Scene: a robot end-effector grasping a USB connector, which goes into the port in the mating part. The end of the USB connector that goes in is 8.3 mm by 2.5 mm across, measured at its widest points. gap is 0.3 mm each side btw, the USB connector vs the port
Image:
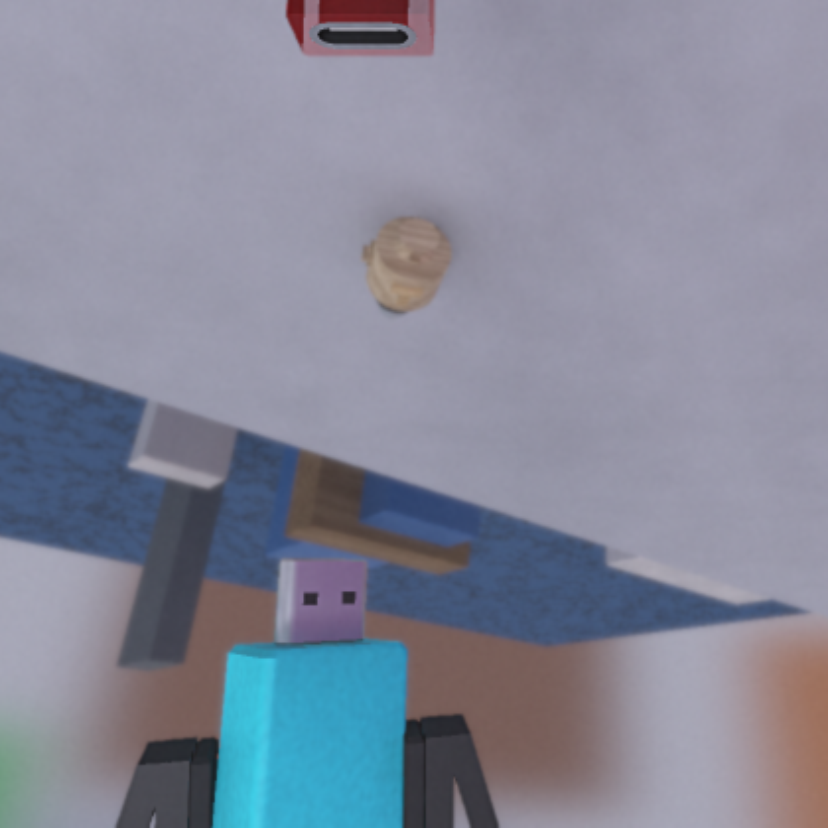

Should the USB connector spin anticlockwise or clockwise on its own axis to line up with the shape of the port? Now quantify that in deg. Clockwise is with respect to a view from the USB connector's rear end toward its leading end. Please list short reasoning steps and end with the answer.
Across its leading end, its midline runs from (281, 557) to (365, 559)
Matched to the port, that would run from (278, 558) to (371, 558)
So it's rolled about 40° clockwise
Answer: Anticlockwise, 40 deg

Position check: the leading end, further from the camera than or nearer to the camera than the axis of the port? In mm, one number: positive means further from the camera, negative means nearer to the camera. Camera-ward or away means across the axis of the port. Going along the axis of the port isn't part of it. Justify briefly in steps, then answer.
Leading end at (325, 558), port at (363, 35)
Gap along the axis ≈ 49.7 mm
Pushed straight in, it lands at (341, 36)
Its miss has a component of 2.3 px further from the camera
Scale that way ≈ 5.46 px/mm
Offset = 2.3 / 5.46 = 0.4 mm
Answer: +0.4

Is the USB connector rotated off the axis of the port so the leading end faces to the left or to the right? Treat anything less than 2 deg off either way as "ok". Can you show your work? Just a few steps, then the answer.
Leading end at (325, 558)
20 mm back along its center line: (310, 815)
If it were straight, that would be at (317, 802)
The difference has a component of 6.2 px to the left
At about 12.45 px/mm, that's 6.2 / 12.45 = 0.5 mm
Its rear end leans asin(0.5 / 20) = 1° that way, so its leading end points to the right
Answer: ok

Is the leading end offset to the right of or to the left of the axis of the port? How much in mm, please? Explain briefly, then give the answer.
Leading end at (325, 558), port at (363, 35)
Gap along the axis ≈ 49.7 mm
Pushed straight in, it lands at (341, 36)
Its miss has a component of 21.3 px to the left
Scale that way ≈ 10.41 px/mm
Offset = 21.3 / 10.41 = 2.0 mm
Answer: Left, 2.0 mm

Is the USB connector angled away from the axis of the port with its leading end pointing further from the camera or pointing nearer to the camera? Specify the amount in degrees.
Further, 8 deg

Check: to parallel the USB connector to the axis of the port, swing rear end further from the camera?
Yes

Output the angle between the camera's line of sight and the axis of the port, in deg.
60 deg

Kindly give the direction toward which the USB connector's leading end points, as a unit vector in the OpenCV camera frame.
[0.00, -0.96, 0.29]
